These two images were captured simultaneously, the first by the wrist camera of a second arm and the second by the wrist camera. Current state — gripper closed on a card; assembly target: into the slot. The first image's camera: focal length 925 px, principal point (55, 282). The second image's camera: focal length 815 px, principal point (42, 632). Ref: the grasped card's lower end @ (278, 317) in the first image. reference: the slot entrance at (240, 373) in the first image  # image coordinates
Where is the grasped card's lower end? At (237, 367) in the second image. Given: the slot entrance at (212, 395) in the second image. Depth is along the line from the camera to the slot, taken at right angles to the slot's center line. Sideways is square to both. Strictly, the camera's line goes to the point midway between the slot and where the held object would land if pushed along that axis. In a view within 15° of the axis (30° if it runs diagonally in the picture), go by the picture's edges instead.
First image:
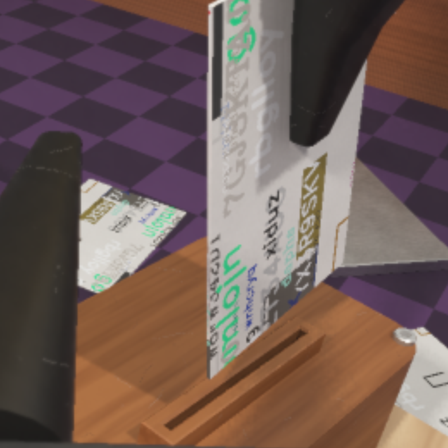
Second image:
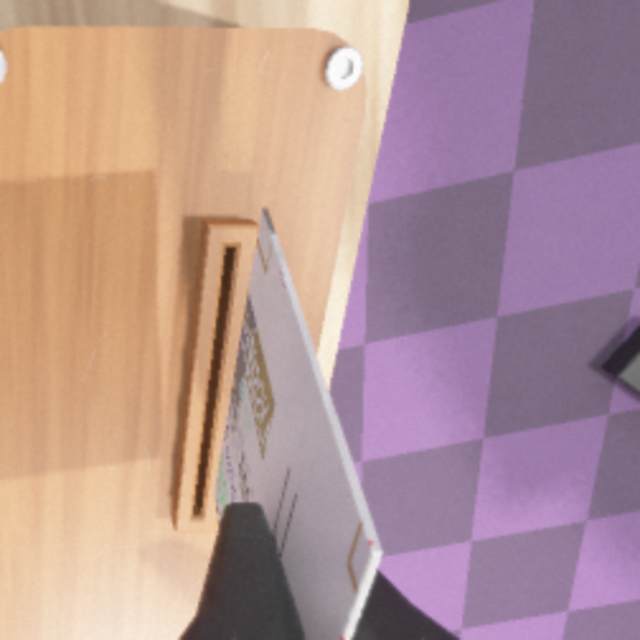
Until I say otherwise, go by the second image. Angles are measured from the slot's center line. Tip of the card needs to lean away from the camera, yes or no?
Yes
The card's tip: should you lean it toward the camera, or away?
away
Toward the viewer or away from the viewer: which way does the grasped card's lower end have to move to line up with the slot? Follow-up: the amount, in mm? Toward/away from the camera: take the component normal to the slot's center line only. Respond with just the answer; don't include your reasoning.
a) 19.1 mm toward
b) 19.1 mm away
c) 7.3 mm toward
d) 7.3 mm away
d
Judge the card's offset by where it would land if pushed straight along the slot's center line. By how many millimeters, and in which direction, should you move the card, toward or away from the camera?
7.3 mm away from the camera
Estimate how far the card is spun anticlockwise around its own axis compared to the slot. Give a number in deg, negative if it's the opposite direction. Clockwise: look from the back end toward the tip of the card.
0
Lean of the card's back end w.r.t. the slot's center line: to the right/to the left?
Left
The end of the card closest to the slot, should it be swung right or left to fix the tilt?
It should be swung left.
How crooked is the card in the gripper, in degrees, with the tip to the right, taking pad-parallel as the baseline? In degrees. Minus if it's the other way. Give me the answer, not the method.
2
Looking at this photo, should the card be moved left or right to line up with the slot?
It should be moved left.
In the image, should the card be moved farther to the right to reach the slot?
No
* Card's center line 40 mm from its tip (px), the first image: (288, 173)
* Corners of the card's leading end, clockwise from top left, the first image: (210, 375), (336, 264), (339, 265), (213, 376)
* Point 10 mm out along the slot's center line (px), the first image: (249, 341)
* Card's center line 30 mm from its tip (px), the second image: (254, 459)
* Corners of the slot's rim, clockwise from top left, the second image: (225, 248), (236, 248), (202, 516), (192, 516)
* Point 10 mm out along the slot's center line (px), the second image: (222, 413)
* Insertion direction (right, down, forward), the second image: [-0.02, -0.58, 0.81]
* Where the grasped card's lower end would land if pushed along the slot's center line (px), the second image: (223, 346)
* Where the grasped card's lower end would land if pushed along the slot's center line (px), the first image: (266, 358)
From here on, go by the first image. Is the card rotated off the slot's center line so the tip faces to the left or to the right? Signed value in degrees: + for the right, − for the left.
9
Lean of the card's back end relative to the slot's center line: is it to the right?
No
